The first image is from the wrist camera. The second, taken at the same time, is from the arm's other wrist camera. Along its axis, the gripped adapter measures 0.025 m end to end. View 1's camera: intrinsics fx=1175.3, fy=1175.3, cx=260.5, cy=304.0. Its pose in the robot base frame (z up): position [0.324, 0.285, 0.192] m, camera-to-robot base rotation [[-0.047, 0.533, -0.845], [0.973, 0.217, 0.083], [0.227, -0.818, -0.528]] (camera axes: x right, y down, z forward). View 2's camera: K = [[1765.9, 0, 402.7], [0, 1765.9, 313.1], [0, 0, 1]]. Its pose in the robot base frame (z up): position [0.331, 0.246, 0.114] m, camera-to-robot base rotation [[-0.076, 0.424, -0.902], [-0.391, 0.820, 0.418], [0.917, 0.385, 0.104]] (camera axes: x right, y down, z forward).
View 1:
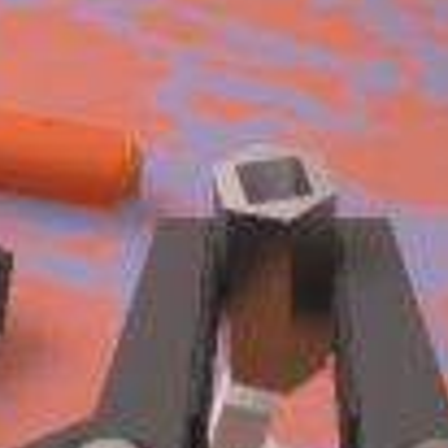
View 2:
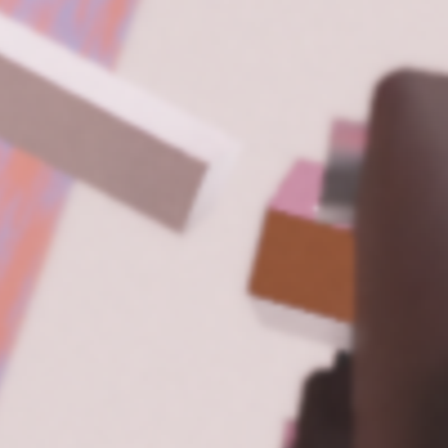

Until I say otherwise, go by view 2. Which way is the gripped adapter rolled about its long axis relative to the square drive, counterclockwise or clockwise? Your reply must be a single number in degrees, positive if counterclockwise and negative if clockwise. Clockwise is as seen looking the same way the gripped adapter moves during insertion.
18
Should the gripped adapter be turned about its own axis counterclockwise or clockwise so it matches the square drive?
clockwise
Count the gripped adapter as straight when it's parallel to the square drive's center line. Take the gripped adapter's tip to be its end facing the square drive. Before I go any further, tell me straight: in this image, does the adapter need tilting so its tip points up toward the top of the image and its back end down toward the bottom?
Yes
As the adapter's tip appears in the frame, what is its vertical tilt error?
Tip tilted down
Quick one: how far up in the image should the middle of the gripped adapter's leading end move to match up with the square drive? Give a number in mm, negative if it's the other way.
1
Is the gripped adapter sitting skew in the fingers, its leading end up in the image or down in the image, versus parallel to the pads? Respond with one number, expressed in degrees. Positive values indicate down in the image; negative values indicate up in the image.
0
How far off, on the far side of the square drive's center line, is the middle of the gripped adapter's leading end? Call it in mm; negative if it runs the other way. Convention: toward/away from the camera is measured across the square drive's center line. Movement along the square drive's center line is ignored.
1
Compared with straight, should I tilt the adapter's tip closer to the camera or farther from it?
Closer to the camera.
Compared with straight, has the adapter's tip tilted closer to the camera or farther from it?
Farther from the camera.
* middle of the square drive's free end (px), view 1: [251, 388]
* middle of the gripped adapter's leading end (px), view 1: [273, 356]
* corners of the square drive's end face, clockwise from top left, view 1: [228, 362], [279, 373], [275, 414], [221, 403]
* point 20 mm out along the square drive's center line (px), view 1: [290, 268]
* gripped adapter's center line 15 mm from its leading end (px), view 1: [273, 257]
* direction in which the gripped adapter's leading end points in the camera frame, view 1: [0.01, 0.72, 0.69]
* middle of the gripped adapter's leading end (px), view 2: [275, 241]
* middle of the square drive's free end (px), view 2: [211, 189]
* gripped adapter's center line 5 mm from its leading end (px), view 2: [340, 259]
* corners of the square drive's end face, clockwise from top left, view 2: [210, 163], [243, 141], [213, 214], [179, 239]
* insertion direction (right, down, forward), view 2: [-0.88, -0.47, 0.10]
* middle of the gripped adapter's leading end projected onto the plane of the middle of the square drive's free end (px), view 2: [207, 204]
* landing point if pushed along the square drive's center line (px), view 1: [263, 388]
